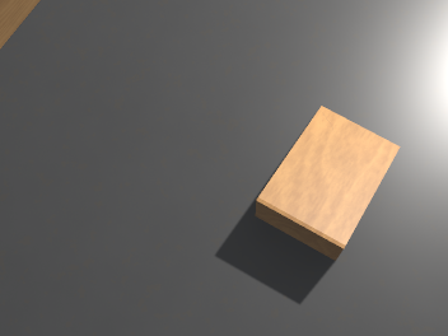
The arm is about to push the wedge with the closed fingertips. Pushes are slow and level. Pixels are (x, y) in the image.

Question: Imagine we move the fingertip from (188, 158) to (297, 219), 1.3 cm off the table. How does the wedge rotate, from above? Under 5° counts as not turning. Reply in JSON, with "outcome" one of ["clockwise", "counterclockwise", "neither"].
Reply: {"outcome": "counterclockwise"}
